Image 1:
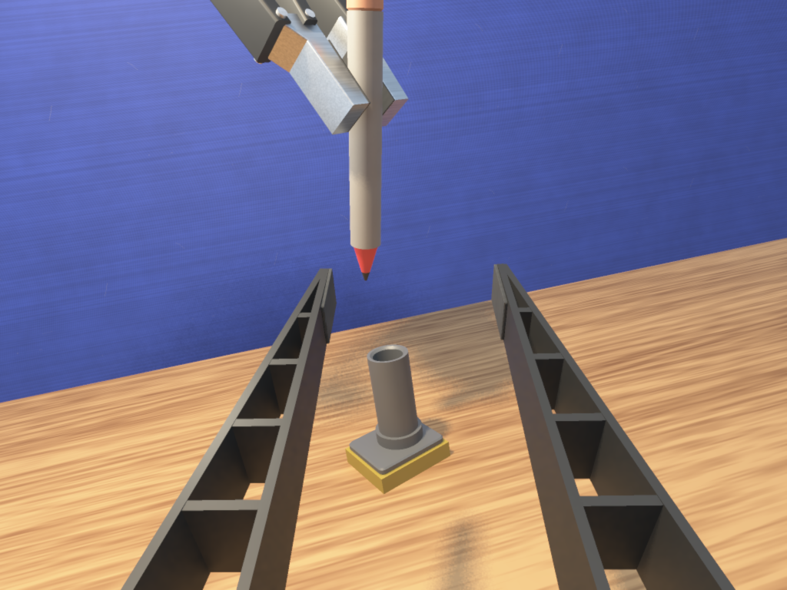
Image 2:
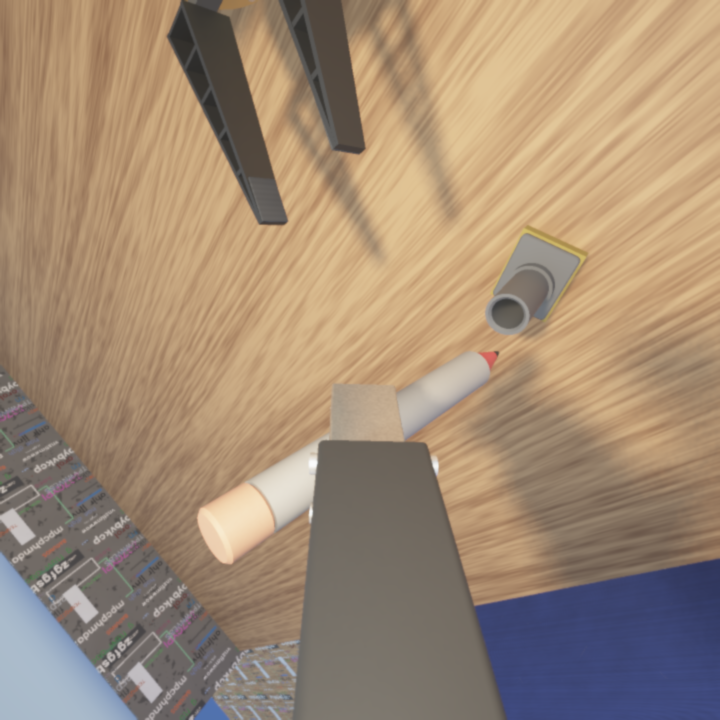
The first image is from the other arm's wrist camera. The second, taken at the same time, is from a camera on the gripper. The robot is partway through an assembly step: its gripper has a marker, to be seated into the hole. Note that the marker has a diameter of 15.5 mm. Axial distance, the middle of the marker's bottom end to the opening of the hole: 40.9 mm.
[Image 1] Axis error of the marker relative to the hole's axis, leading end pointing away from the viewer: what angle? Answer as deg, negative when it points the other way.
9
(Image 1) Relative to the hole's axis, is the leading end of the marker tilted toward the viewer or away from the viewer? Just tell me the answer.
away
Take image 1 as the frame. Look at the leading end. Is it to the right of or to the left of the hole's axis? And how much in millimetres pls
left, 5.4 mm
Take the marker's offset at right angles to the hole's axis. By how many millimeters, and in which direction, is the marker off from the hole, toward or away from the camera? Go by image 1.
5.9 mm away from the camera
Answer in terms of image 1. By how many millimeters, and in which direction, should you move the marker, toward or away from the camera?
5.9 mm toward the camera
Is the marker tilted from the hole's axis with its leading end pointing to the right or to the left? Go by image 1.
left
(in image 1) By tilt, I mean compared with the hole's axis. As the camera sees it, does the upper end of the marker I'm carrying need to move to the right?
No
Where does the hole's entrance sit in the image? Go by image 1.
(387, 353)
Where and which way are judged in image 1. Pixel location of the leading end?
(365, 280)
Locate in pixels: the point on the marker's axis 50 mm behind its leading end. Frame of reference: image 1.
(365, 186)
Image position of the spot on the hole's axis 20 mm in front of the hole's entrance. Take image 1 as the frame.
(382, 319)
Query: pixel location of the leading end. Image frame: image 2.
(497, 352)
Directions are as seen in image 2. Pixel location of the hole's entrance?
(506, 314)
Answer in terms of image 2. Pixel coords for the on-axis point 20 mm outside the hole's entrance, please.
(494, 329)
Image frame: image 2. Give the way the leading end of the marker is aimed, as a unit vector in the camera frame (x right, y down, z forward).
[0.70, -0.34, 0.63]
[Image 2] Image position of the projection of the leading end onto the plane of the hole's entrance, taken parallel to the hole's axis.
(522, 319)
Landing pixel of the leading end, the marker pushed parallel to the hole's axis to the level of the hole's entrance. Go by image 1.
(376, 350)
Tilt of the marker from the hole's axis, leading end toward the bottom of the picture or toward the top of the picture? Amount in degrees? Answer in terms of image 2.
down, 1°
